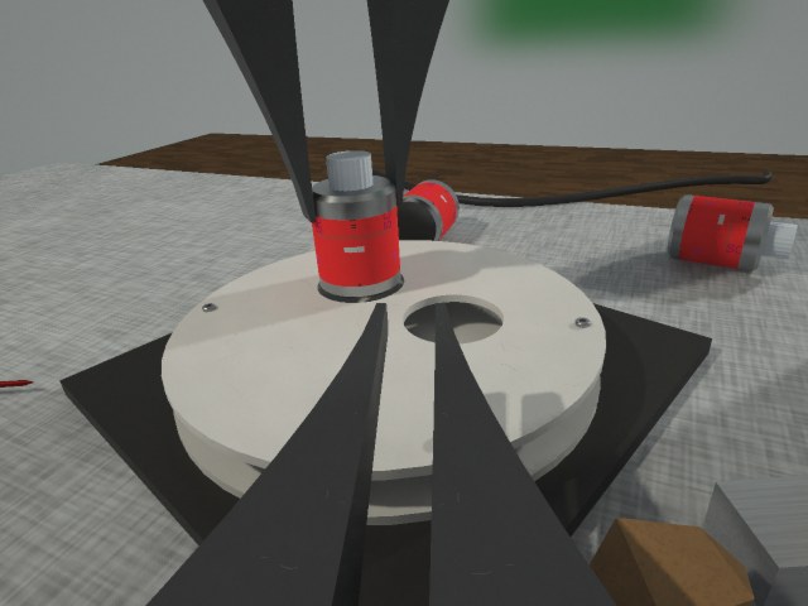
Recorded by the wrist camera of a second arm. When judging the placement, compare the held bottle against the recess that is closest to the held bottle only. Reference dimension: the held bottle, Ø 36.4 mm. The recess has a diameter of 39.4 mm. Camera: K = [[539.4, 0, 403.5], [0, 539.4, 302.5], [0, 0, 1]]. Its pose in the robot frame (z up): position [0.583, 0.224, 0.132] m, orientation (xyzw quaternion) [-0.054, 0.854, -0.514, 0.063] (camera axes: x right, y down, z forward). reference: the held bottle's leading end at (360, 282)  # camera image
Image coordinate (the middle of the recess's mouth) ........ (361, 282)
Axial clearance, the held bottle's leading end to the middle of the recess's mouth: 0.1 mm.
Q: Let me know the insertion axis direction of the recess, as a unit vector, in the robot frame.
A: [0.00, 0.00, -1.00]
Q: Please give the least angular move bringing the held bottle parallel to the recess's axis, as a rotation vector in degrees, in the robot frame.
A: [0, 0, 0]
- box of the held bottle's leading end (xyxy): [325, 267, 396, 298]
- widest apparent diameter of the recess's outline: 87 px
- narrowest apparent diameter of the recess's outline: 37 px
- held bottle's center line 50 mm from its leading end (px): (350, 172)
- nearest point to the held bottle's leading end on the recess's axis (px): (360, 282)
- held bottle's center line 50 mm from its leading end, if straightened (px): (350, 172)
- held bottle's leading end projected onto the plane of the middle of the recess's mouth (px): (361, 282)
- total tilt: 0°
